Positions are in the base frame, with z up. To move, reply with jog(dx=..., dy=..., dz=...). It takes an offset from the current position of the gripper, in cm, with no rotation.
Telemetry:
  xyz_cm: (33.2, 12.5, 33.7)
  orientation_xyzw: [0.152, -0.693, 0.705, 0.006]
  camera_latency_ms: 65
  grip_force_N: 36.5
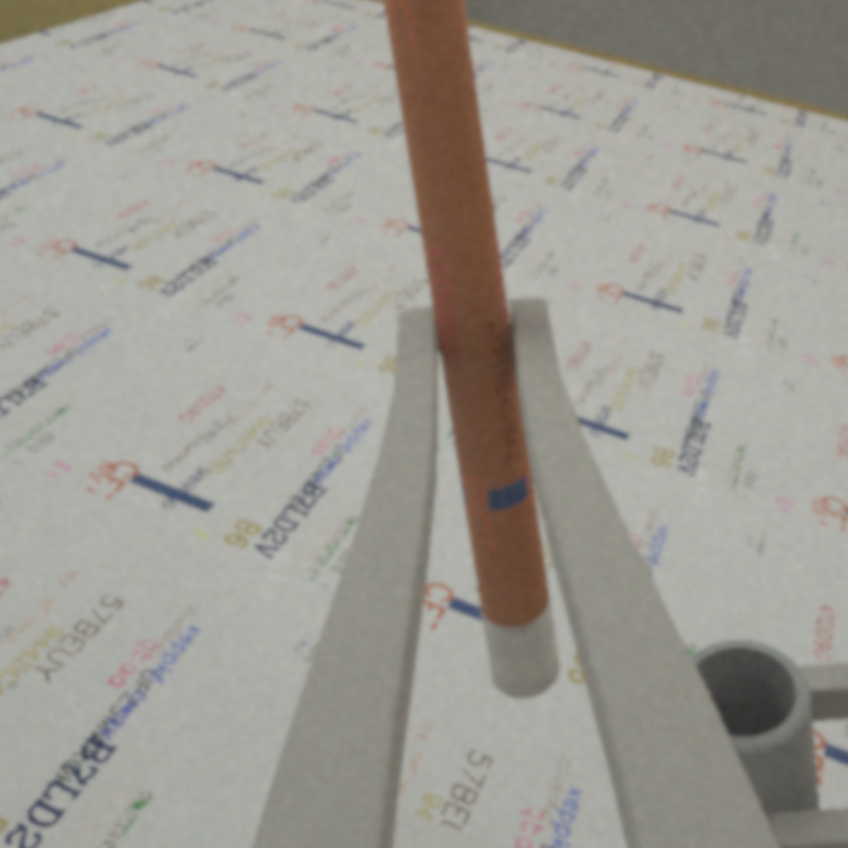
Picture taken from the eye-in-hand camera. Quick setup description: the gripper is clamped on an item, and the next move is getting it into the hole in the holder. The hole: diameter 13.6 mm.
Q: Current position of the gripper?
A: (33.2, 12.5, 33.7)
